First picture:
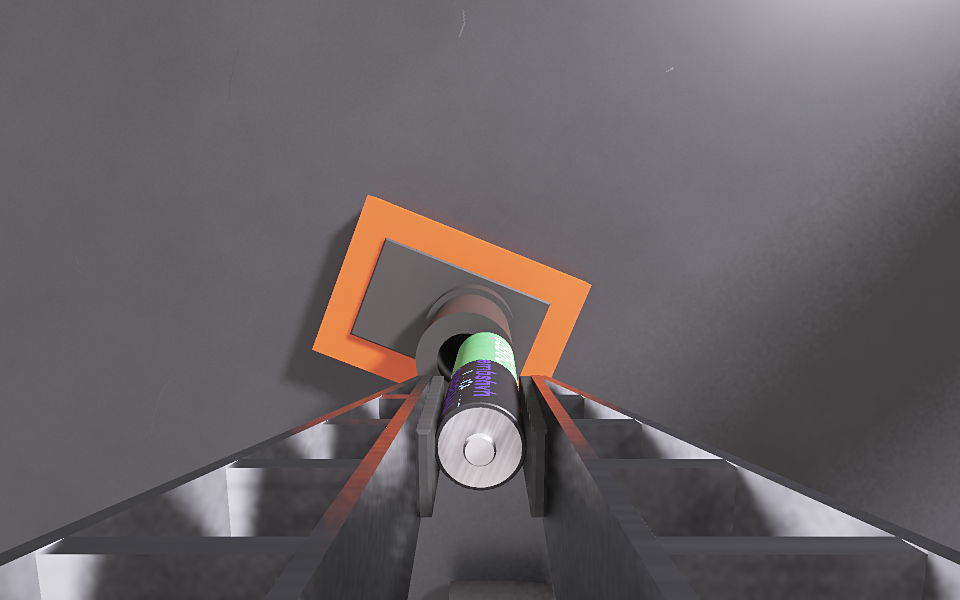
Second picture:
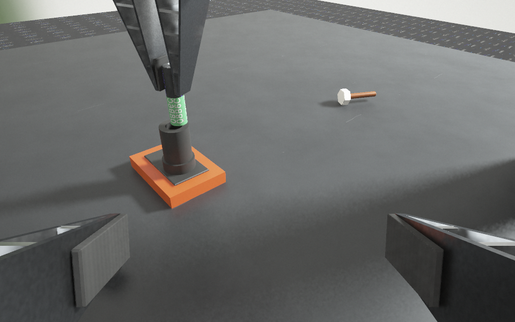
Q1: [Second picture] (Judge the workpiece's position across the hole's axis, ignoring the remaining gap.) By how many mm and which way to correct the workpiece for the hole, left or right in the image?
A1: 4.8 mm left

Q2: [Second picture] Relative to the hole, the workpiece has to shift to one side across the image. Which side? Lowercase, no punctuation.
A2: left

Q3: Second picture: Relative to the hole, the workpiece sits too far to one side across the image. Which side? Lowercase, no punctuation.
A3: right

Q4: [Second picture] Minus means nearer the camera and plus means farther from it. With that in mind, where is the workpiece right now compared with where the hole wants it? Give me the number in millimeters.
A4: -2.5 mm

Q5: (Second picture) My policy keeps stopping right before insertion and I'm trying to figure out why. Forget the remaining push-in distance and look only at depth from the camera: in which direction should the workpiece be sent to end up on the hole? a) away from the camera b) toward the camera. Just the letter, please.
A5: a

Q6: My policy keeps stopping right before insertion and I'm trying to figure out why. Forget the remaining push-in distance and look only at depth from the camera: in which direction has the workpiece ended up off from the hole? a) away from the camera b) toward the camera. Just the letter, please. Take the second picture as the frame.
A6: b
